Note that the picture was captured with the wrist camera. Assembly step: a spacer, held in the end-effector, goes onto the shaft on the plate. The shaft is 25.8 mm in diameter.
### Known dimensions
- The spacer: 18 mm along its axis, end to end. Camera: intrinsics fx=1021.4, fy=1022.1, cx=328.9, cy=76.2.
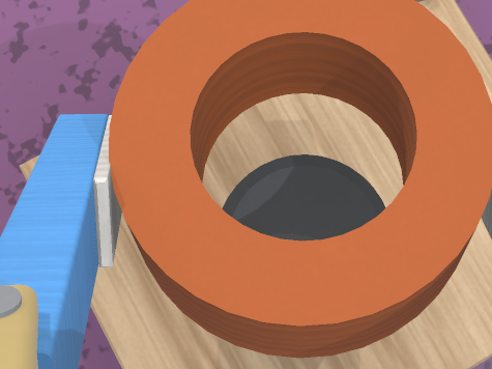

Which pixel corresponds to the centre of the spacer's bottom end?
(303, 183)

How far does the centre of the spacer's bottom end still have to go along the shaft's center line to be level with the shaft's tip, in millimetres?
Hard to tell when looking along the axis: about 4 to 20 mm. A look from the side would settle it.

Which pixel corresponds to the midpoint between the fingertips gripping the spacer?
(299, 151)

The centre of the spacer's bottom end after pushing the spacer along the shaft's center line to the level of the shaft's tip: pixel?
(300, 191)

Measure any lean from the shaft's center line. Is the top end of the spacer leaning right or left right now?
Left

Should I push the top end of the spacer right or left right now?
Right

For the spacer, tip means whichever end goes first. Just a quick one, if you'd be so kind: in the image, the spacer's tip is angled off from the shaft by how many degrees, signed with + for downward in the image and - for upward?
+12°

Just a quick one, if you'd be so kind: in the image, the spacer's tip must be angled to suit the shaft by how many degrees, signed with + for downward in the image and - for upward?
-12°

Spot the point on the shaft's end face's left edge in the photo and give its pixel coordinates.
(227, 241)

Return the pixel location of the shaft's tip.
(305, 242)

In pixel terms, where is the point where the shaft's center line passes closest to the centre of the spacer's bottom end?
(308, 237)

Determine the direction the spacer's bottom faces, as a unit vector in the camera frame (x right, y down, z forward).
[-0.03, 0.45, 0.89]

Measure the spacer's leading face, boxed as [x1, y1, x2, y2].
[130, 34, 473, 356]

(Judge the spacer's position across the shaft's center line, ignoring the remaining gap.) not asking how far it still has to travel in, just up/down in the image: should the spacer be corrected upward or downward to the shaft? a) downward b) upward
a

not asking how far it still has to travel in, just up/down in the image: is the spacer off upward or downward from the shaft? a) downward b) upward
b

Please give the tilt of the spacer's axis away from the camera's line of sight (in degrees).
21

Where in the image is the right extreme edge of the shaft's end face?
(382, 242)

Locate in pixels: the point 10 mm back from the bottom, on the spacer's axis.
(303, 156)

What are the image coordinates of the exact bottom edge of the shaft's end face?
(305, 321)

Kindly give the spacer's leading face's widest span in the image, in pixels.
343

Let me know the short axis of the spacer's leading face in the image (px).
322
